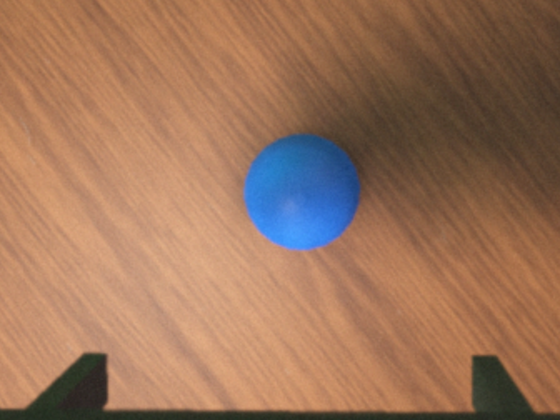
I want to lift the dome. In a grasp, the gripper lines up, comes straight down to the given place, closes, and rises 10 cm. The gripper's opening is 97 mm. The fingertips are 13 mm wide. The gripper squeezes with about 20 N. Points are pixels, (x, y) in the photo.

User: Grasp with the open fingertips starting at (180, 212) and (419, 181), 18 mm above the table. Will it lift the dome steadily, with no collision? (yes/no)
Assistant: no
